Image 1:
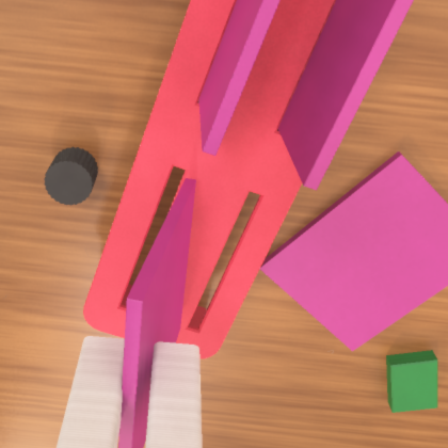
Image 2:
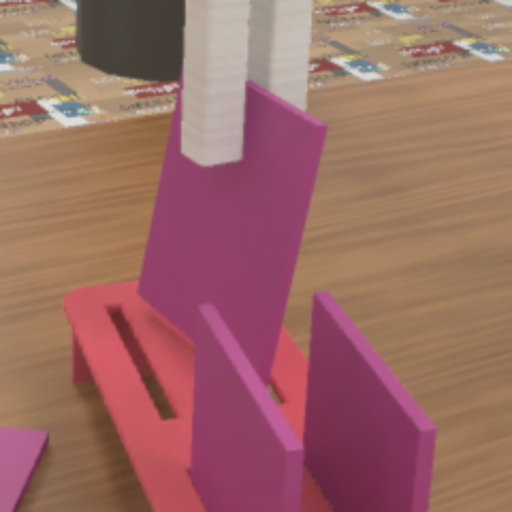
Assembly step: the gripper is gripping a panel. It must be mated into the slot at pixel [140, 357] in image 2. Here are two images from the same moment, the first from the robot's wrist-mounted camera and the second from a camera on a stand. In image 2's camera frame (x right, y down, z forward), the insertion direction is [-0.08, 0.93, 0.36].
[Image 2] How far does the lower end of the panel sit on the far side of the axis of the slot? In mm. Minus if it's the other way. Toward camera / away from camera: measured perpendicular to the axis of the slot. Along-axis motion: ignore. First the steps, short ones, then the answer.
Image 2: leading end at (197, 341), slot at (140, 357)
Image 1: leading end at (183, 257), slot at (222, 266)
Let g be the gap along the axis, d the offset away from image 2's camera, and s the offset to the right in image 2
s ≈ 14.1 mm
In image 2 it looks 4.2 mm out along the axis: 0.87 g + 0.49 d - 0.01 s = 4.2
In image 1 it looks -12.8 mm across the axis (right is positive): -0.67 d - 0.74 s = -12.8
Solving: g = 3.0 mm, d = 3.5 mm
Answer: 3.5
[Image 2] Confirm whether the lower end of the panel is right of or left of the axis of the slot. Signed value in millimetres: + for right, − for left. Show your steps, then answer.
Leading end at (197, 341), slot at (140, 357)
Gap along the axis ≈ 3.0 mm
Pushed straight in, it lands at (197, 351)
Its miss has a component of 56.5 px right
Scale that way ≈ 4.02 px/mm
Offset = 56.5 / 4.02 = 14.1 mm
Answer: 14.1
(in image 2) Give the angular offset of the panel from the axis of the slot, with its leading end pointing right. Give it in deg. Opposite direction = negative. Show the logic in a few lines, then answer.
Leading end at (197, 341)
50 mm back along its center line: (238, 154)
If it were straight, that would be at (205, 156)
The difference has a component of 33.3 px right
At about 4.16 px/mm, that's 33.3 / 4.16 = 8.0 mm
Its back end leans asin(8.0 / 50) = 9° that way, so its leading end points left
Answer: -9
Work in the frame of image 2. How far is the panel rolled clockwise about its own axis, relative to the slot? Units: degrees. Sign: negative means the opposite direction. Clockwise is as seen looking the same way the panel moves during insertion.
-15
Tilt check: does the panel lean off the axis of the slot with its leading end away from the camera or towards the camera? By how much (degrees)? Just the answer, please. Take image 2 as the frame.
5° towards
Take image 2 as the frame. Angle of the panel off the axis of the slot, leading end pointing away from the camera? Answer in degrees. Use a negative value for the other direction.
-5
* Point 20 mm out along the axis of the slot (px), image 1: (225, 301)
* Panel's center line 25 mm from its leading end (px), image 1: (167, 299)
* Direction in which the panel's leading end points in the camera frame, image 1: [0.21, -0.38, 0.90]
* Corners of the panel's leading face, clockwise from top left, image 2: (136, 294), (147, 293), (266, 393), (254, 394)
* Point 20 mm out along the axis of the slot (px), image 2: (142, 285)
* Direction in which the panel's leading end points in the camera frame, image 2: [-0.23, 0.94, 0.26]
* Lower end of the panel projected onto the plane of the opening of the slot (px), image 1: (183, 252)
